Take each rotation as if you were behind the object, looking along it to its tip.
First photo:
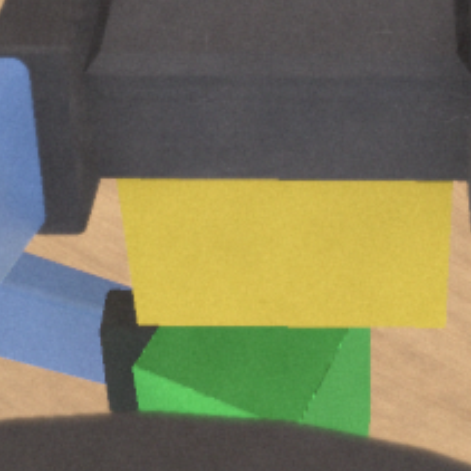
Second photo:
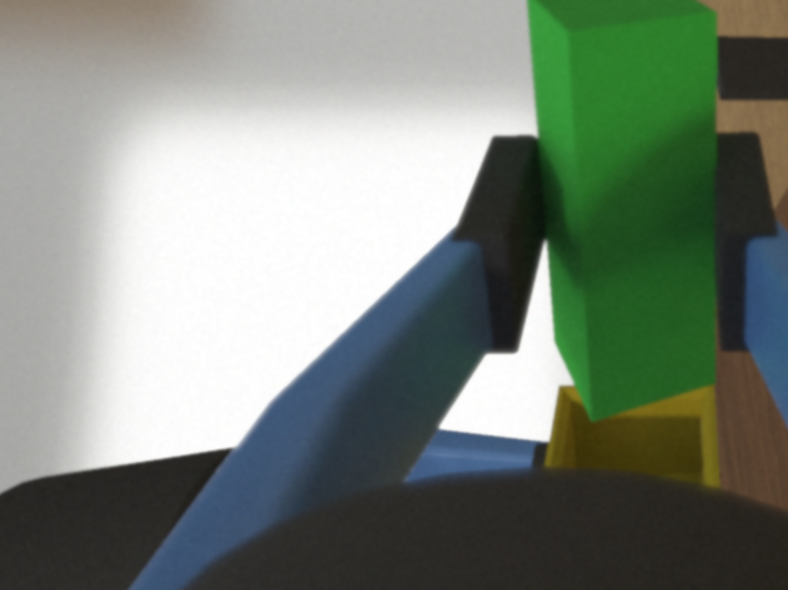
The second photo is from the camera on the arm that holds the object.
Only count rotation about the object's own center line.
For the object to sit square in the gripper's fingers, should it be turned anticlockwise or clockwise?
Clockwise

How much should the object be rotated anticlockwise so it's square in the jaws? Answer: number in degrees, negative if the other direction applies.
-23
